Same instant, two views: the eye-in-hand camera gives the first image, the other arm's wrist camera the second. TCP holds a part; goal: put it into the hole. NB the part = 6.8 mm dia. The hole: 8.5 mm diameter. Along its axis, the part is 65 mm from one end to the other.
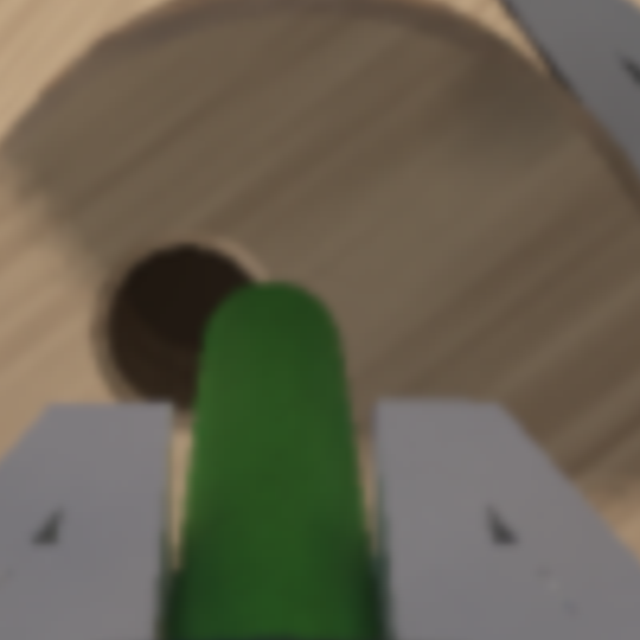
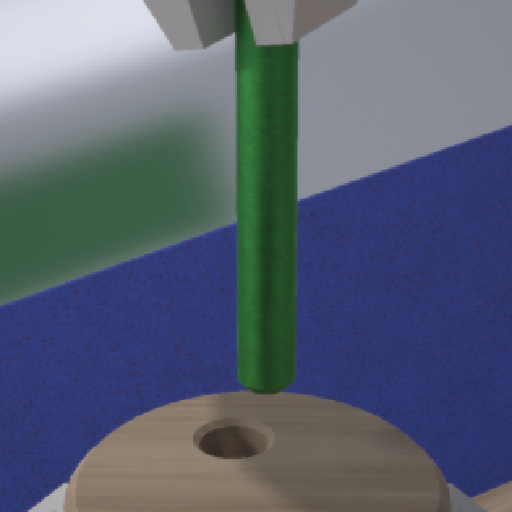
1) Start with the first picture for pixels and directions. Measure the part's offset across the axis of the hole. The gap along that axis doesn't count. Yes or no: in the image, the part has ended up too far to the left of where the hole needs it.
No
